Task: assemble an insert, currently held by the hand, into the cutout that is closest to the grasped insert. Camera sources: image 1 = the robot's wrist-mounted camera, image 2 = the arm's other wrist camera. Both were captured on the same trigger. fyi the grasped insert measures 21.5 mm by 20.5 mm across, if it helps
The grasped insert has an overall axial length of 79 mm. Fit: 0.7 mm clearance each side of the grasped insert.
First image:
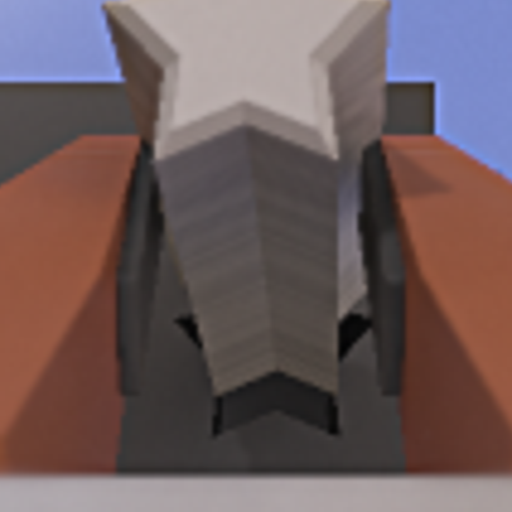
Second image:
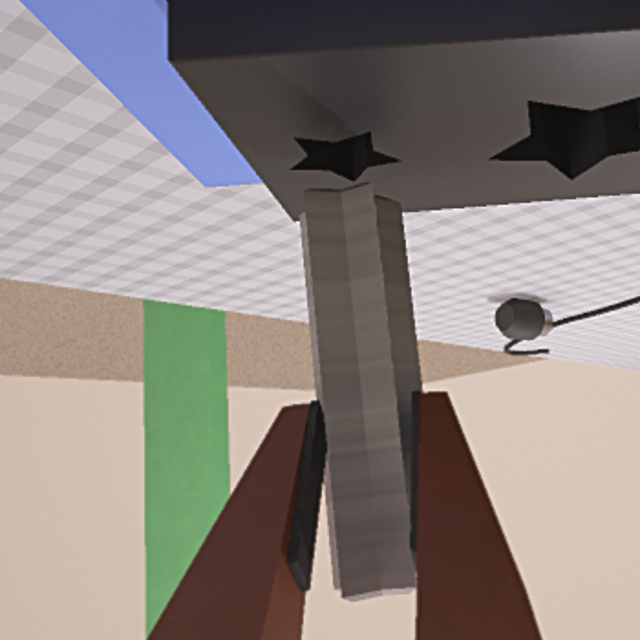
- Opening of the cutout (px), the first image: [275, 351]
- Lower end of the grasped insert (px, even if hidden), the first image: [276, 318]
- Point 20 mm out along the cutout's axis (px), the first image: [277, 308]
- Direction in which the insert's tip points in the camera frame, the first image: [0.04, 0.31, 0.95]
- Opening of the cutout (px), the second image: [342, 157]
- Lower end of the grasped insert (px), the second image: [346, 198]
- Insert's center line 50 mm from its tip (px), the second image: [371, 439]
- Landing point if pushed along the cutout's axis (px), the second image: [344, 161]
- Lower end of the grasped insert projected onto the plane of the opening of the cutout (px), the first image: [276, 335]
